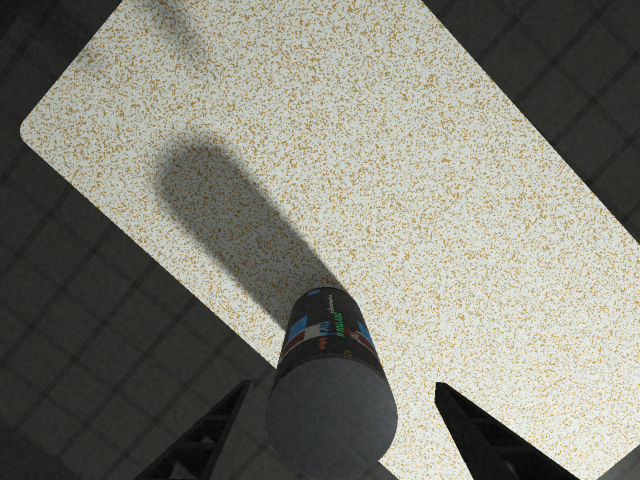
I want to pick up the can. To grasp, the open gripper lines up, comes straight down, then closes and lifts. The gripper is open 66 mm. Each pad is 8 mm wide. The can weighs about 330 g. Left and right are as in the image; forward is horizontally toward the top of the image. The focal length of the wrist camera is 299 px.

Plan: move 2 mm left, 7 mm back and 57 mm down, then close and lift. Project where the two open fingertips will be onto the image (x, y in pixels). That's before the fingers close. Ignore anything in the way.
[272, 337] and [391, 338]

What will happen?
It slips out as the fingers close.

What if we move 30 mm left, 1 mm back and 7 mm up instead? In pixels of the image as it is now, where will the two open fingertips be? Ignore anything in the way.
[158, 406] and [354, 408]

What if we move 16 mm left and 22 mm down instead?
[226, 358] and [378, 360]

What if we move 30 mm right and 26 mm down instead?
[332, 353] and [479, 355]

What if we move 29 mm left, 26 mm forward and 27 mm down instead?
[197, 297] and [347, 299]

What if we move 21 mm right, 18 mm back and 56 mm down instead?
[314, 356] and [432, 358]
